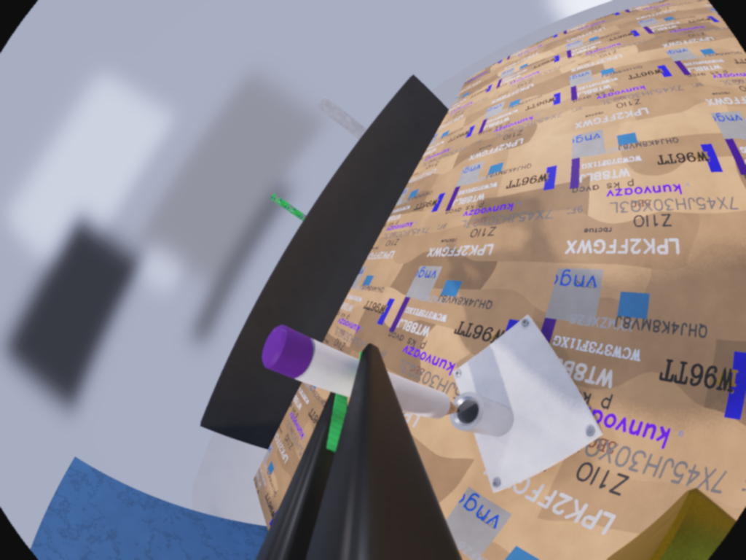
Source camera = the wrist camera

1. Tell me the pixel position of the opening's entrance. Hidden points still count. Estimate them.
(466, 411)
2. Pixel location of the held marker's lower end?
(458, 410)
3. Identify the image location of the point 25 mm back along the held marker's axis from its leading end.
(435, 404)
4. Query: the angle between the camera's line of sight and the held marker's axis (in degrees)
29
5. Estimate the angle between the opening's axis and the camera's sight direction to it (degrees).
33
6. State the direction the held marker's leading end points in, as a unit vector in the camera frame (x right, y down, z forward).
[0.69, 0.48, 0.54]
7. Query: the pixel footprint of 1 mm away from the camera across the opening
1.4
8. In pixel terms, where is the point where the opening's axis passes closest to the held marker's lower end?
(457, 408)
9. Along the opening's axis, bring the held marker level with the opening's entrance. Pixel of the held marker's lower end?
(467, 413)
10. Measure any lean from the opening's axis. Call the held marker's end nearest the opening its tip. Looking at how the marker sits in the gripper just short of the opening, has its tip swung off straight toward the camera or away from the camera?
Its tip has swung 6° away from the camera.
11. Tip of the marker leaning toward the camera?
No
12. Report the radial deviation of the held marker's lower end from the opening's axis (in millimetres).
2
